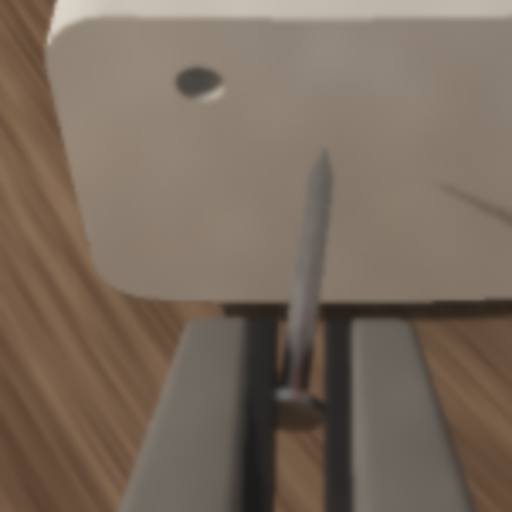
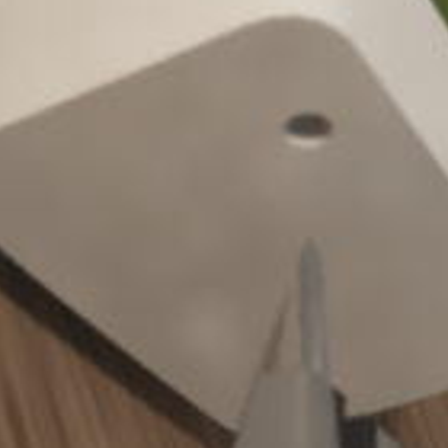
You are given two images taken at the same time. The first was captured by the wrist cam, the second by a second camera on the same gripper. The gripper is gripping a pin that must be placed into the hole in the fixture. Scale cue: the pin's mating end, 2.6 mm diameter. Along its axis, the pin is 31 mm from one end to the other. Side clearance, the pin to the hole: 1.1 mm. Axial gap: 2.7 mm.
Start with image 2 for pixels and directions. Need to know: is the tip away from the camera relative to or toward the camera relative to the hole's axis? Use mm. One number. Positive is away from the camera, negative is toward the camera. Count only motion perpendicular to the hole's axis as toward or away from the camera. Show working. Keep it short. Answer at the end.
Image 2: tip at [309, 237], hole at [308, 129]
Image 1: tip at [324, 149], hole at [199, 84]
Let g be the gap along the axis, d the offset away from image 2's camera, and s the offset to the right in image 2
s ≈ -0.3 mm
In image 2 it looks 11.5 mm out along the axis: 0.73 g + 0.68 d = 11.5
In image 1 it looks 13.0 mm across the axis (right is positive): 0.95 d + 0.32 s = 13.0
Solving: g = 2.9 mm, d = 13.8 mm
Final answer: 13.8

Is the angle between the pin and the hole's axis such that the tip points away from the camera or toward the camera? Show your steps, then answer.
Tip at [309, 237]
10 mm back along its center line: [312, 309]
If it were straight, that would be at [312, 315]
The difference has a component of 5.8 px toward the camera
At about 5.44 px/mm, that's 5.8 / 5.44 = 1.1 mm
Its tail end leans asin(1.1 / 10) = 6° that way, so its tip points away from the camera
Final answer: away
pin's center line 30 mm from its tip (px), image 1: [290, 410]
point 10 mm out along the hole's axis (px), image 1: [191, 163]
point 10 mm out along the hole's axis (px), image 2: [311, 208]
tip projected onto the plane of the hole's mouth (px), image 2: [308, 217]
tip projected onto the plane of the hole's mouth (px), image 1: [324, 128]

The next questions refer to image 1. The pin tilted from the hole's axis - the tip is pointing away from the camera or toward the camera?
away

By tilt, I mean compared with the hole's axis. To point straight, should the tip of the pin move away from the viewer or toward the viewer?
toward
